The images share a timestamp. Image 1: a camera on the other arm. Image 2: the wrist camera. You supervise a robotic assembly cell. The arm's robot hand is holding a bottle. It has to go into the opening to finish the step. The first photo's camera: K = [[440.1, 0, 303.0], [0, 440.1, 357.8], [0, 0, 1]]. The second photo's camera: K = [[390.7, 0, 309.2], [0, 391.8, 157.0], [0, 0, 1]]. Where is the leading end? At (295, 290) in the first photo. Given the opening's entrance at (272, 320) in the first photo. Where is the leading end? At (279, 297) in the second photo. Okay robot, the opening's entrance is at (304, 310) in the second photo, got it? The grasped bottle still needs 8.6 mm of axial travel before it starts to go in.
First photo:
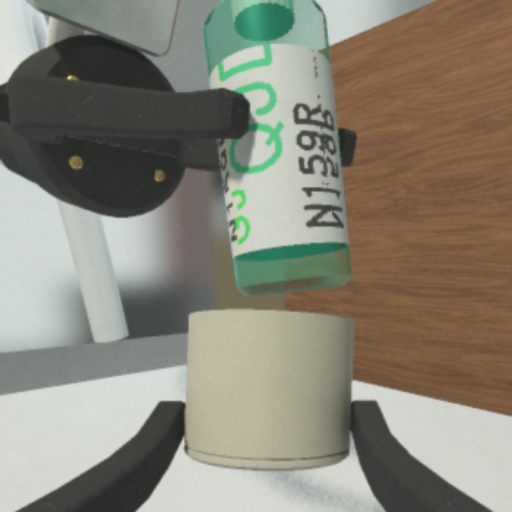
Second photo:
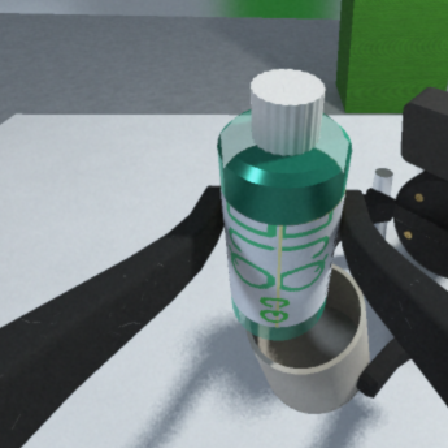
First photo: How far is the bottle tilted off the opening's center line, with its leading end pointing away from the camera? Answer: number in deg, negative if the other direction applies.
+8
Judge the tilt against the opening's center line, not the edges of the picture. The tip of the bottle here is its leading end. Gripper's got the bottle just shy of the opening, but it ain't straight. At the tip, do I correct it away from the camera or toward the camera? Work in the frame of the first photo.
Toward
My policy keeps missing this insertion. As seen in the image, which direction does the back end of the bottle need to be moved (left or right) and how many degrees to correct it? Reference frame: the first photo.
Right, 9 degrees
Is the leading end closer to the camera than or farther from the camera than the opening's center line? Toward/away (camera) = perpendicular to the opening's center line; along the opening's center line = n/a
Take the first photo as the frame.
farther
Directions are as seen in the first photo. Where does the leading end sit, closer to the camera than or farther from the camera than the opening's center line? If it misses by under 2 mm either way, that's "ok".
farther
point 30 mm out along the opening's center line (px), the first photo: (276, 201)
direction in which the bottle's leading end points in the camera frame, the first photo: [0.11, 0.99, 0.13]
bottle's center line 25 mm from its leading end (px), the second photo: (281, 248)
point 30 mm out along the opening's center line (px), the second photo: (290, 254)
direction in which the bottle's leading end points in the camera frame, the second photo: [-0.07, 0.78, 0.62]
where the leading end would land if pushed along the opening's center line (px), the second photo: (283, 311)
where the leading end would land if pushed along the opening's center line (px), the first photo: (294, 322)
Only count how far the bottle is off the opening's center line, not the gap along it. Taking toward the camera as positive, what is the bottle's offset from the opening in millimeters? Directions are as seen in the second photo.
-2 mm
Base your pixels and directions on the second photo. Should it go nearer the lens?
Yes
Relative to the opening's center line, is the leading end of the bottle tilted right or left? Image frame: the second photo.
left
